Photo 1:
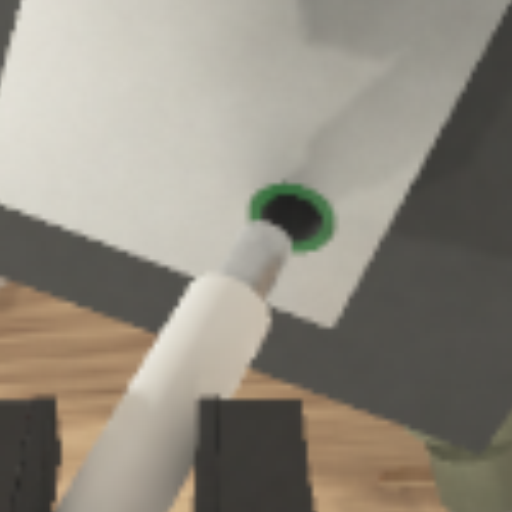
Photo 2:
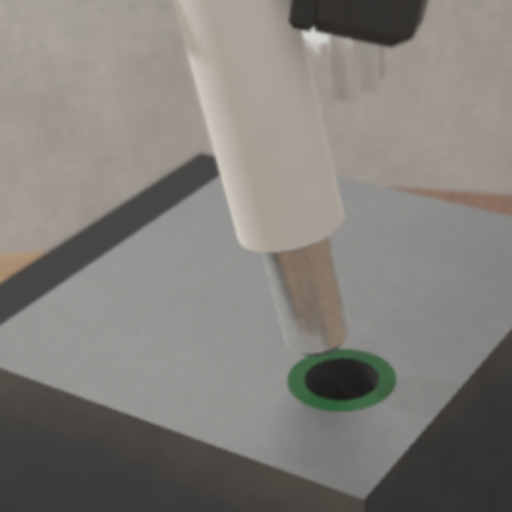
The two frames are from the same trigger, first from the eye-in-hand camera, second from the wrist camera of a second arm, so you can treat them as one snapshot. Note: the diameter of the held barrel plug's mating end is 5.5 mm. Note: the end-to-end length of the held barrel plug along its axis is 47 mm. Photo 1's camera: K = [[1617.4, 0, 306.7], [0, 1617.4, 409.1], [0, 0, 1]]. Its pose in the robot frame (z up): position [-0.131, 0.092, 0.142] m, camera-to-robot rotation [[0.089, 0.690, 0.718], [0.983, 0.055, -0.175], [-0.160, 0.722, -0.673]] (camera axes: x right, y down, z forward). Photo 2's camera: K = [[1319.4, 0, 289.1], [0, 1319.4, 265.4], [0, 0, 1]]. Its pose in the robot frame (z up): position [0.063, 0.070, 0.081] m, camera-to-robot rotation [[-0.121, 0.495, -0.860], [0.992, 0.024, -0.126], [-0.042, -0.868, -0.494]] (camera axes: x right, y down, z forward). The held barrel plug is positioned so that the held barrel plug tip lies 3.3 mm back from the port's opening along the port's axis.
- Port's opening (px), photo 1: (291, 218)
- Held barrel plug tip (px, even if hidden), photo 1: (269, 237)
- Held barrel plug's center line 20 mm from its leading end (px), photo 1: (192, 372)
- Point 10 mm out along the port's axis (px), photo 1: (274, 284)
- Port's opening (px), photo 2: (341, 379)
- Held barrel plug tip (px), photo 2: (320, 343)
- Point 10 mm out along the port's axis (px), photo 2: (338, 275)
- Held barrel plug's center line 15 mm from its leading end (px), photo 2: (279, 180)
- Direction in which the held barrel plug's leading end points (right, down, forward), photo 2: [0.22, 0.87, 0.45]
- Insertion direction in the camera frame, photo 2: [0.04, 0.87, 0.49]
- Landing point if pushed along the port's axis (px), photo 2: (321, 377)
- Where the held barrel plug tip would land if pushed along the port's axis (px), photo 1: (275, 216)
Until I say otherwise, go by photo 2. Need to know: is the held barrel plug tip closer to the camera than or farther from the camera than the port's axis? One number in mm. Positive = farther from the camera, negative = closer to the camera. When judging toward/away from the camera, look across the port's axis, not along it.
0
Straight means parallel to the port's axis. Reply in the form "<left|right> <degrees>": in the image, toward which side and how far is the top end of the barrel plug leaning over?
left 10
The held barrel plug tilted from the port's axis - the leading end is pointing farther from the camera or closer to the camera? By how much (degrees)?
2 deg closer
